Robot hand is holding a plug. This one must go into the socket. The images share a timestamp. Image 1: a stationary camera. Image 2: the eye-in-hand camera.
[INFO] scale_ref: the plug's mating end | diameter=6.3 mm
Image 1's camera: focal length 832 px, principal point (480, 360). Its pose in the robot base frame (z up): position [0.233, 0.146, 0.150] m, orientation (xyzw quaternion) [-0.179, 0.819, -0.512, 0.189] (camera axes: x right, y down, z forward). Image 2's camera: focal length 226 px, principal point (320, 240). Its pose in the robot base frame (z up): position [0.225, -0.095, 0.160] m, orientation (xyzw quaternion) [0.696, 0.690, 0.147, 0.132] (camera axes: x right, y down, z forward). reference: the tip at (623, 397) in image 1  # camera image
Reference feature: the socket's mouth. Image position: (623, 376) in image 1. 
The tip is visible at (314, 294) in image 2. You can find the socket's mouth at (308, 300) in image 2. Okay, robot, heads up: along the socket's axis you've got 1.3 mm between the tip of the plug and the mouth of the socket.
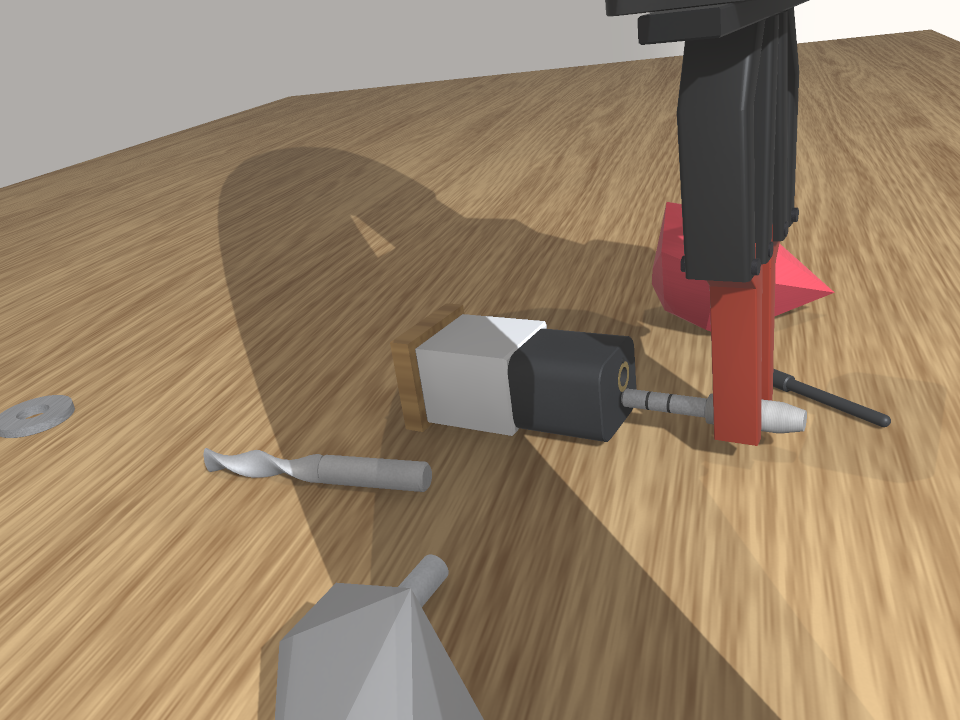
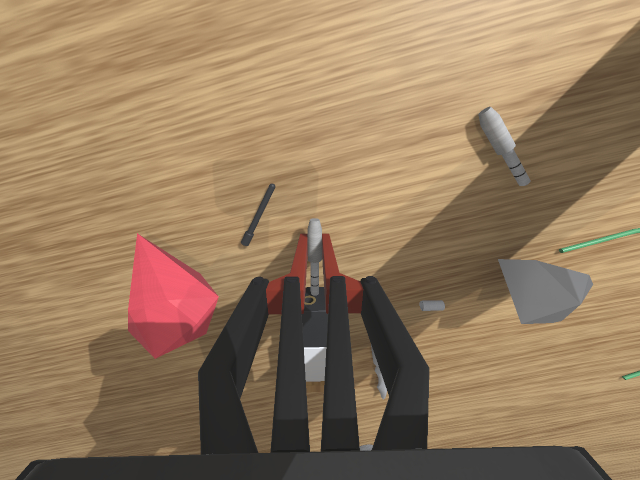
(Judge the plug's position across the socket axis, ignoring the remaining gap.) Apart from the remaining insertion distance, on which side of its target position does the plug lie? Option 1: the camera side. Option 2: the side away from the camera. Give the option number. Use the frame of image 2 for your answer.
2
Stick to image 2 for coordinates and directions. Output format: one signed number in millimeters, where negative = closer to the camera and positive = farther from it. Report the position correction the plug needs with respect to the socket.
-5.5
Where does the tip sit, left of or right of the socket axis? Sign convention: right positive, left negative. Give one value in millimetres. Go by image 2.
4.7
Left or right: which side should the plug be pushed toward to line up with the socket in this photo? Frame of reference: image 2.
left
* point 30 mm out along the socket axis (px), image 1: (709, 386)
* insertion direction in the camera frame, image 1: [-0.86, -0.10, 0.49]
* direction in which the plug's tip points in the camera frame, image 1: [-0.86, -0.10, 0.50]
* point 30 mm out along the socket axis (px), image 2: (307, 264)
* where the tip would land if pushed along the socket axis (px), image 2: (314, 295)
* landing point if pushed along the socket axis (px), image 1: (619, 396)
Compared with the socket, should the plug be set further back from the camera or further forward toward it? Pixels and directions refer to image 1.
Further back
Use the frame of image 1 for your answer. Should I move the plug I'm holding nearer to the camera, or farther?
I should move it farther.
